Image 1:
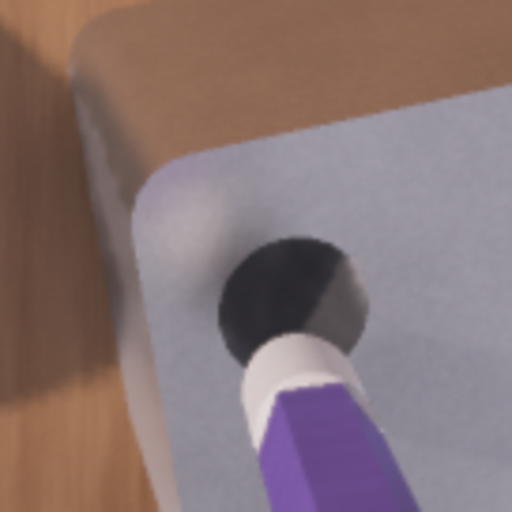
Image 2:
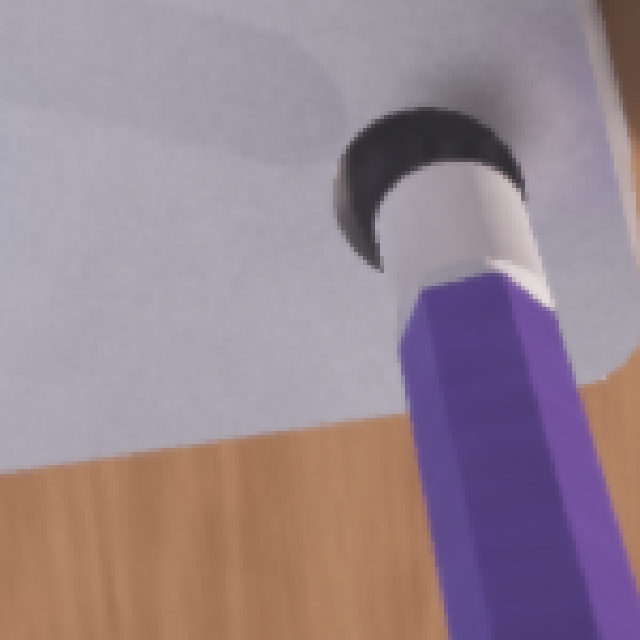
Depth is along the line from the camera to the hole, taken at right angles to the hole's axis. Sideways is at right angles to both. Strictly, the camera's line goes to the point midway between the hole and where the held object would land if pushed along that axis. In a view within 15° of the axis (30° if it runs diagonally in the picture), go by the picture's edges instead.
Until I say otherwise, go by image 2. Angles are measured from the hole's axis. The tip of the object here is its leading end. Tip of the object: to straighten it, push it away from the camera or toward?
Away

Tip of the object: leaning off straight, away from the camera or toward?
Toward

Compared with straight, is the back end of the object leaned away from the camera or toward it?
Away from the camera

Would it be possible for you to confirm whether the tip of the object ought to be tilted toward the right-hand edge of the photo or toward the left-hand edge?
It ought to be tilted toward the right-hand edge.

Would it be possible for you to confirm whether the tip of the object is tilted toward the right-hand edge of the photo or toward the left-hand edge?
It is tilted toward the left-hand edge.

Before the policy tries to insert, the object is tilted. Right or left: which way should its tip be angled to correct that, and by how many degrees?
Right, 14 degrees

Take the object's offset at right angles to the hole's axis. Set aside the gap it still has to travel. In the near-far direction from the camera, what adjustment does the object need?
Move it farther from the camera.

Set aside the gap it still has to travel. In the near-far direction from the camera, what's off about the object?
It's too near the camera.

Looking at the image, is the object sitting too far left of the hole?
No

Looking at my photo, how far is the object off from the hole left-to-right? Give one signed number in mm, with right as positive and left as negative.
+1.7 mm

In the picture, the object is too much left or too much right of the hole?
Too much right
